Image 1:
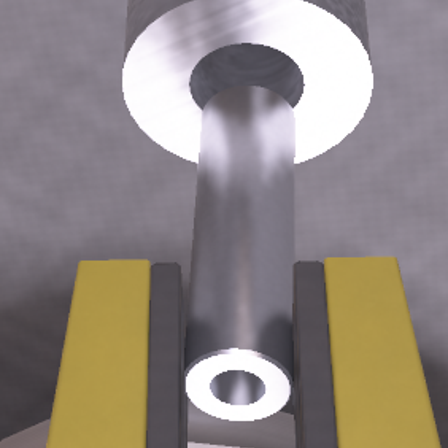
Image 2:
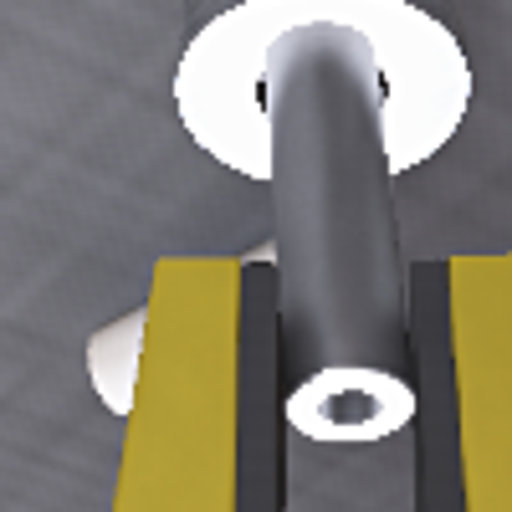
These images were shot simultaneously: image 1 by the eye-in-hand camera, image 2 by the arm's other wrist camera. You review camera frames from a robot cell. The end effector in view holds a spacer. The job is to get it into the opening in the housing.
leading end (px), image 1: [248, 120]
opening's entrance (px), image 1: [246, 85]
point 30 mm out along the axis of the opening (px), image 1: [251, 367]
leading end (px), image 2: [320, 58]
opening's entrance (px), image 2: [322, 91]
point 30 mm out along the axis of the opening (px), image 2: [334, 435]
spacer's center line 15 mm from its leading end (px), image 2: [334, 222]
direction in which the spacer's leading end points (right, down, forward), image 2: [-0.02, -0.68, 0.74]
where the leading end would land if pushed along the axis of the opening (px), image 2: [319, 54]
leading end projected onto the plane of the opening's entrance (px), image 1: [248, 117]

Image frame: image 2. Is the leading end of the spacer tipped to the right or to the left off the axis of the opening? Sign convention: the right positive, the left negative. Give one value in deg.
-2

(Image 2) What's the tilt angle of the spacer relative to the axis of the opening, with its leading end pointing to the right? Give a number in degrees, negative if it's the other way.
-2

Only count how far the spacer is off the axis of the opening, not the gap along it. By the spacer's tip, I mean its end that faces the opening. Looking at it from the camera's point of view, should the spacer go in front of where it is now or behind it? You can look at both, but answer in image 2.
behind

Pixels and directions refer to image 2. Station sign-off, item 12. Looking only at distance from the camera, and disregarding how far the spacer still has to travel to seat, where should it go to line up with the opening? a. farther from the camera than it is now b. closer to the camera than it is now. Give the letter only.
a
